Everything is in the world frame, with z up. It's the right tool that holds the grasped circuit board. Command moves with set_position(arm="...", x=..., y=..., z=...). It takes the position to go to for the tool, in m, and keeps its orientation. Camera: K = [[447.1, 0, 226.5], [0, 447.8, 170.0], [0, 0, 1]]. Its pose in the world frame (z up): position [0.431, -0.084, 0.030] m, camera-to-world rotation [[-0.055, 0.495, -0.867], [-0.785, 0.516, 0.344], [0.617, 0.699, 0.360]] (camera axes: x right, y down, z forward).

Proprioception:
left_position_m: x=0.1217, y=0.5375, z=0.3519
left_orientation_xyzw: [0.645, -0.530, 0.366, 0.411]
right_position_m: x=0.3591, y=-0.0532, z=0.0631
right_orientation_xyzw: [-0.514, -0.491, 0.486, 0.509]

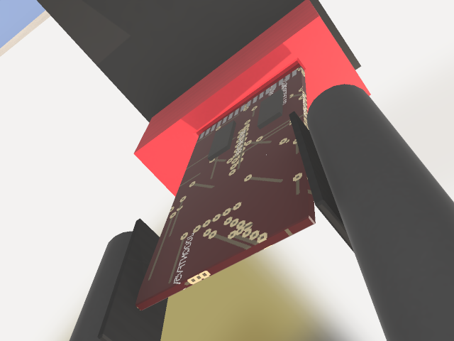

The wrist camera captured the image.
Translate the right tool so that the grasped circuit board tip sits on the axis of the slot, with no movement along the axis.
set_position(arm="right", x=0.3591, y=-0.0521, z=0.0633)

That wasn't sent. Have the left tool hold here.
set_position(arm="left", x=0.1217, y=0.5375, z=0.3519)
